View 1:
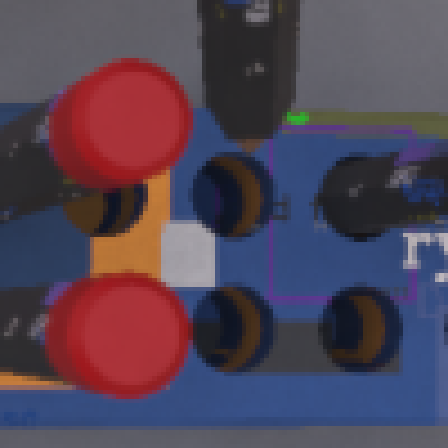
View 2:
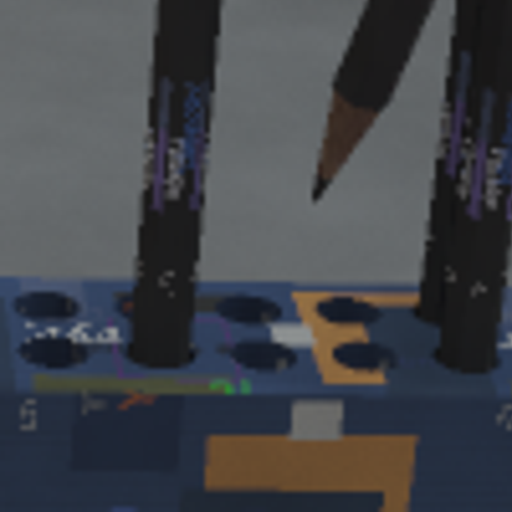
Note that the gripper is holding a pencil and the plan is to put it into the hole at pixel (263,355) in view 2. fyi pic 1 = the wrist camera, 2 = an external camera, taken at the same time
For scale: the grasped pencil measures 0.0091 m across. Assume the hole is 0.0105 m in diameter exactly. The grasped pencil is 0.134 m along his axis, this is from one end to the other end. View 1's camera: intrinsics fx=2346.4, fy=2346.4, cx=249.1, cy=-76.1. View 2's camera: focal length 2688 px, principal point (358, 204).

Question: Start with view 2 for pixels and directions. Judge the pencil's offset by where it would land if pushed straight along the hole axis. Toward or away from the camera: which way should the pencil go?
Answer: Away from the camera

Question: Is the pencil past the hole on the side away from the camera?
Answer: No

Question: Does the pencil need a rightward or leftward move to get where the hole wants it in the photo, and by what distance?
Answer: Leftward, 5.1 mm

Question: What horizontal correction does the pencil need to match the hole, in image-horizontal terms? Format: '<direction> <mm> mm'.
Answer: left 5.1 mm

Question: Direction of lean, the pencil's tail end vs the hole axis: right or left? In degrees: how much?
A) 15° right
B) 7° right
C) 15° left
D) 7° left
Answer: A

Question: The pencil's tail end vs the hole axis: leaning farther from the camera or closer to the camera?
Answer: closer

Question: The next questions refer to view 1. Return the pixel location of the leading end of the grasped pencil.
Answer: (249, 150)

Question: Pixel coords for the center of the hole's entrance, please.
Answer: (233, 195)

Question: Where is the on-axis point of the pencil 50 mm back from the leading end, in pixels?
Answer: (249, 3)

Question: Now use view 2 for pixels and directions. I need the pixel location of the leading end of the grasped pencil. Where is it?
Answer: (314, 200)

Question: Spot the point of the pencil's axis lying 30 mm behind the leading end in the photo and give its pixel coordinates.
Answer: (389, 28)

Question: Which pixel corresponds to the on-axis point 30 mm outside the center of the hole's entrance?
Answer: (282, 170)

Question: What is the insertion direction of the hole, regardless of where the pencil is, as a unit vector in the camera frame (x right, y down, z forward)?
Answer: [-0.10, 0.92, 0.39]

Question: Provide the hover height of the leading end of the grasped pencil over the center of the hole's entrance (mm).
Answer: 26.9 mm

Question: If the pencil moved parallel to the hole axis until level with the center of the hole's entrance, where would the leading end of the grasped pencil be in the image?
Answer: (296, 366)

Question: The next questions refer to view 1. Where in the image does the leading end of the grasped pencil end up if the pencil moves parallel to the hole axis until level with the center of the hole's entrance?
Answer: (197, 165)

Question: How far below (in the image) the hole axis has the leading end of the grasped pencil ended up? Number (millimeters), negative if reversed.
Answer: -3.5

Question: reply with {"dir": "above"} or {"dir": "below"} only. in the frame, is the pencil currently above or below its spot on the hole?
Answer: {"dir": "above"}

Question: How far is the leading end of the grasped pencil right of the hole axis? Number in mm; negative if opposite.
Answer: -4.5

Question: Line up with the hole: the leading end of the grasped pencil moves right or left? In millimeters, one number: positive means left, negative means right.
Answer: -4.5
